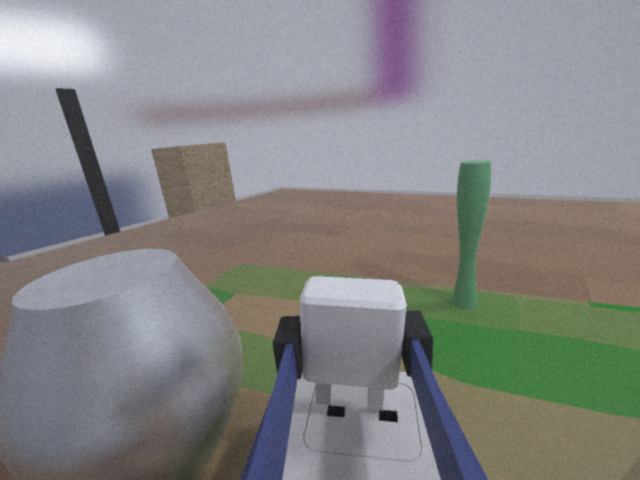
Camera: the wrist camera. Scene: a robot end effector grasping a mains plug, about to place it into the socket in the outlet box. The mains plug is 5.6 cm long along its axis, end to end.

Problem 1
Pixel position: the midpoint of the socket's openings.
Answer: (361, 413)
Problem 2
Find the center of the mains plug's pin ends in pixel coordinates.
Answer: (348, 403)
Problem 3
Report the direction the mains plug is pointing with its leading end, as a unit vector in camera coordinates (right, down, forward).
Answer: [0.01, 0.94, 0.33]
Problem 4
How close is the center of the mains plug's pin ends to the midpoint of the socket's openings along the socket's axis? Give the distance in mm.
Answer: 3.3 mm
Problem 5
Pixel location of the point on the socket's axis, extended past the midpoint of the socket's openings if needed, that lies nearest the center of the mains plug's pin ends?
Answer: (361, 407)
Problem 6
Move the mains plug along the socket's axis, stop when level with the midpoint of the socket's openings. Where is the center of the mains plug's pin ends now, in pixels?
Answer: (349, 409)
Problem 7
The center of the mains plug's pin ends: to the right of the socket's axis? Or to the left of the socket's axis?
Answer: Left
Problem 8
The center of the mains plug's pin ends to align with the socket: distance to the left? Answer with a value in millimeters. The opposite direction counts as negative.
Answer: -5.2
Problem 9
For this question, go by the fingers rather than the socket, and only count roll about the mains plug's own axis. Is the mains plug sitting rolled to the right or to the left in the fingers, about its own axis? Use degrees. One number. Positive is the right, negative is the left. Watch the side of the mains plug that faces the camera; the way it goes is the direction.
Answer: -4
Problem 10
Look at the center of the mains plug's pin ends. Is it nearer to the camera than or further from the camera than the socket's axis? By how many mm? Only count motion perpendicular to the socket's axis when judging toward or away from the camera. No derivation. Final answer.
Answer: 1.9 mm further
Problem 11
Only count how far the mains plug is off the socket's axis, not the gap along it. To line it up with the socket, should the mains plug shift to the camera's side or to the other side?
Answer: the camera's side
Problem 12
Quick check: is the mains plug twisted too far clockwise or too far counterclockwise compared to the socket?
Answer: counterclockwise
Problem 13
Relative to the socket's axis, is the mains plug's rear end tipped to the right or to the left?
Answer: Right
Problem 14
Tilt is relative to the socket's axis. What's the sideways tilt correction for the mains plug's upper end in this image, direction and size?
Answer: Left, 5°
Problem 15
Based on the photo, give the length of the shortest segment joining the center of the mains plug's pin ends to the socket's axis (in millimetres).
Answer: 5.5
